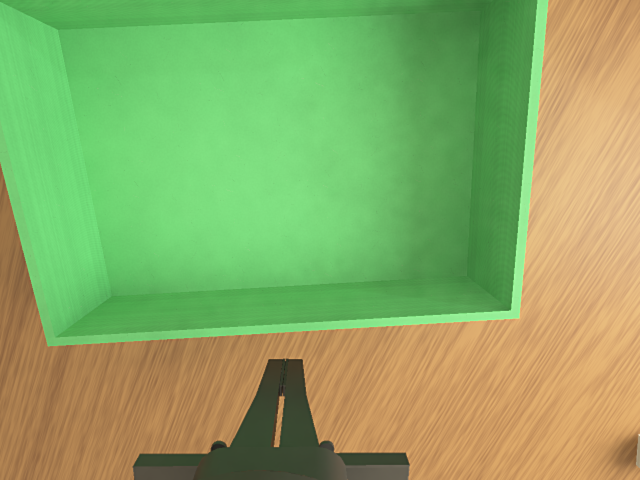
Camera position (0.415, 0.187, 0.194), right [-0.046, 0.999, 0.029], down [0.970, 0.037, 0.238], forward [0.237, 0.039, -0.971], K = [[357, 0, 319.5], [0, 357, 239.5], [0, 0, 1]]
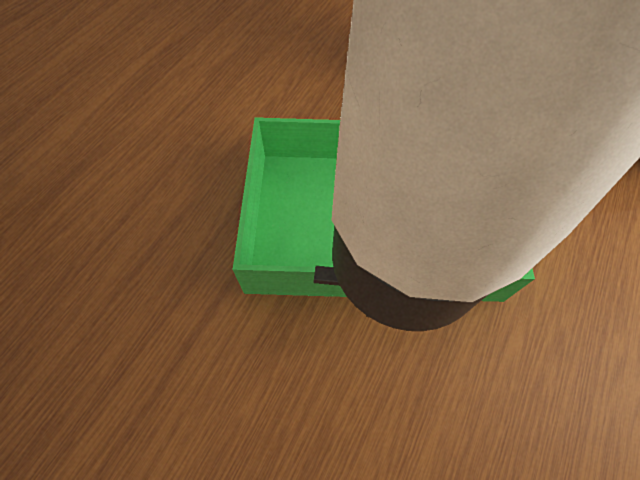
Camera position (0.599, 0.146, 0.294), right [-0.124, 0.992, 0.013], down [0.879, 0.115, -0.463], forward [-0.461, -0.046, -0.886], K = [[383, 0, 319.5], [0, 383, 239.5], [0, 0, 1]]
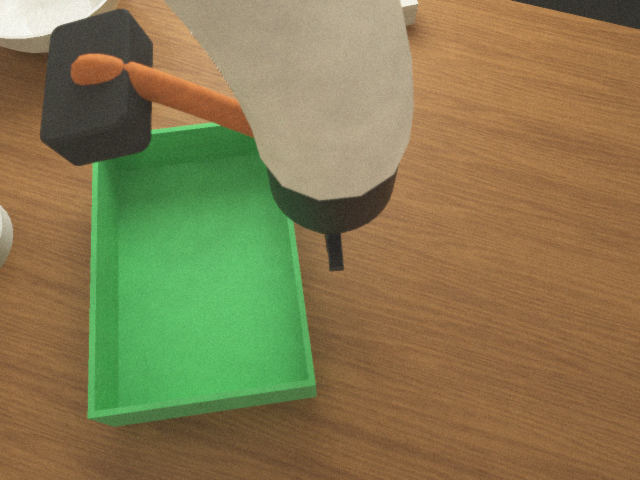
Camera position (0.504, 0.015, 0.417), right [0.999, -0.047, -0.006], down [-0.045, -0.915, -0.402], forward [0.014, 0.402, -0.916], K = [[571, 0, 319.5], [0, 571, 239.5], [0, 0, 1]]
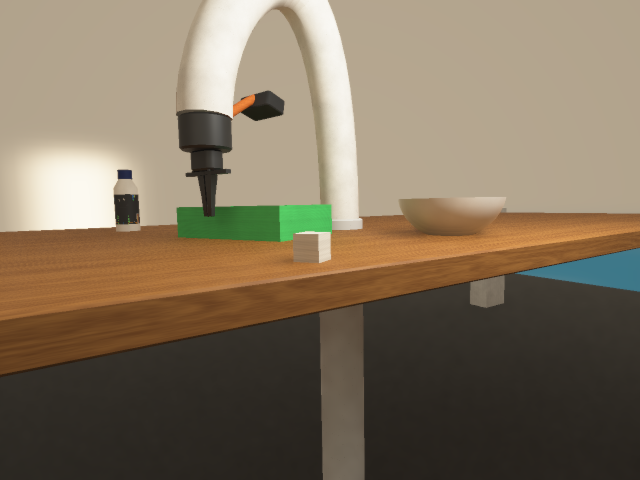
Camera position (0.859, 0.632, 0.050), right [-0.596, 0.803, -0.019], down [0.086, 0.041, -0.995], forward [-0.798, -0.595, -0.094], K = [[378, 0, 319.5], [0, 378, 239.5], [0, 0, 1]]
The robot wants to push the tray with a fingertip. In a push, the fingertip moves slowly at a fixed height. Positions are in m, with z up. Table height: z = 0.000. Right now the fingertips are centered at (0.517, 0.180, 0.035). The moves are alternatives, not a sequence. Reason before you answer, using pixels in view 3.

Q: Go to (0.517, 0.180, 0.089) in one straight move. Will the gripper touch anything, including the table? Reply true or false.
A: Path of the gripper's tip: (329, 242) to (330, 209)
Height above the table: 0.035 m to 0.089 m
Nothing is in the way.
Answer: false

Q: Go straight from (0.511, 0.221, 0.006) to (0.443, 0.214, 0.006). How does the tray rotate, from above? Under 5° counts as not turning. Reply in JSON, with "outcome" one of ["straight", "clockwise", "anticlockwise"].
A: Center of mass: (203, 266)
Path: (318, 210) to (234, 221)
Looking along the push, its line passes 0.039 m right of the center of mass.
Pushing on the right turns it counterclockwise.
Answer: {"outcome": "anticlockwise"}

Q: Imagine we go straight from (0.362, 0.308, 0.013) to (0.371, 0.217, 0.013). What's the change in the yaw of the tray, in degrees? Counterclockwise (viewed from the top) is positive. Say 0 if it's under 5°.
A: Center of mass: (203, 266)
Path: (139, 123) to (141, 218)
Looking along the push, its line passes 0.046 m right of the center of mass.
Pushing on the right turns it counterclockwise.
Answer: 13
